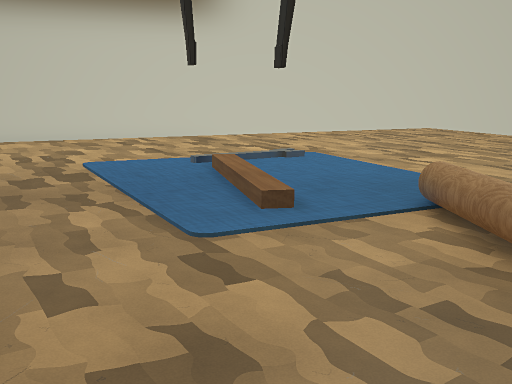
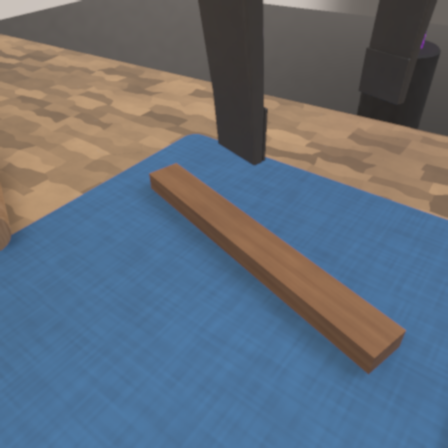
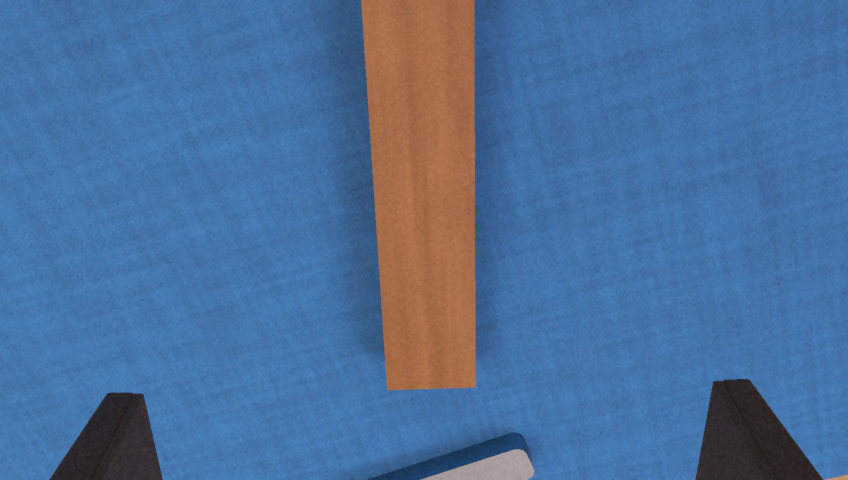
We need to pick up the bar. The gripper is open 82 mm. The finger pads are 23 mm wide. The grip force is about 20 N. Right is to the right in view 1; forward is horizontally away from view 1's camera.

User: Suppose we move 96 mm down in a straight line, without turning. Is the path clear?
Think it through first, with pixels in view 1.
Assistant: Path of the gripper's tip: [236, 66] to [235, 164]
Height above the table: 108 mm to 12 mm
Nothing is in the way.
Answer: Yes.
